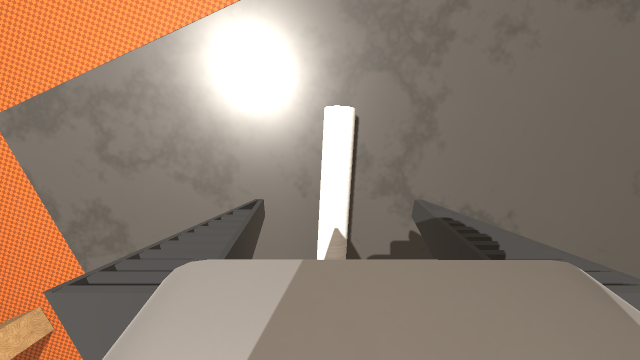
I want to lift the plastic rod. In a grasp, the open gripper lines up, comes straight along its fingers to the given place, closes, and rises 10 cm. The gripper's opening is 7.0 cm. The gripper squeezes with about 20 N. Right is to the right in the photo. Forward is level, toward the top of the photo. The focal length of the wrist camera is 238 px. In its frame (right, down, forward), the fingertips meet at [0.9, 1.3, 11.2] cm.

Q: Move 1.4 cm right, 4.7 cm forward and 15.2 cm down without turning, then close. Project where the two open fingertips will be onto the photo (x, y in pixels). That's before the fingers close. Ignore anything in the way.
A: [307, 130] and [372, 130]

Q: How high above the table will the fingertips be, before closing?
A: 2.4 cm

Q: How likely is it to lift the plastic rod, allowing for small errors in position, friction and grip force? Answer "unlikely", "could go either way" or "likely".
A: could go either way
